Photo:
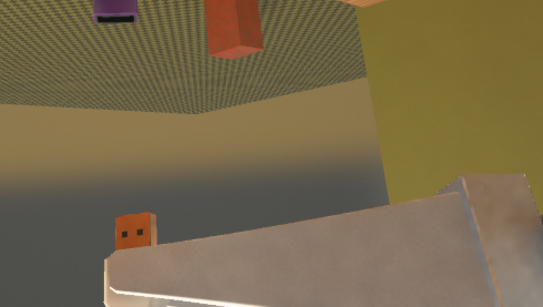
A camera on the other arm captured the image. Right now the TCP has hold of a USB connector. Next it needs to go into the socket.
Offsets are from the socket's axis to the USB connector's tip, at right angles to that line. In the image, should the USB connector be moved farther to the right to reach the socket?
No

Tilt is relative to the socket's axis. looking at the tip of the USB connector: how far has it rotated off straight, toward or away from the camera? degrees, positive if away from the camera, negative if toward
+7°

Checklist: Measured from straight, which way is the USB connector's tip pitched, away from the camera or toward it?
The tip is pitched 7° away from the camera.

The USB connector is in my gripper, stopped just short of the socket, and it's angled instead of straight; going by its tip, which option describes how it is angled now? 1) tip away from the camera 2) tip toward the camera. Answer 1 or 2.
1
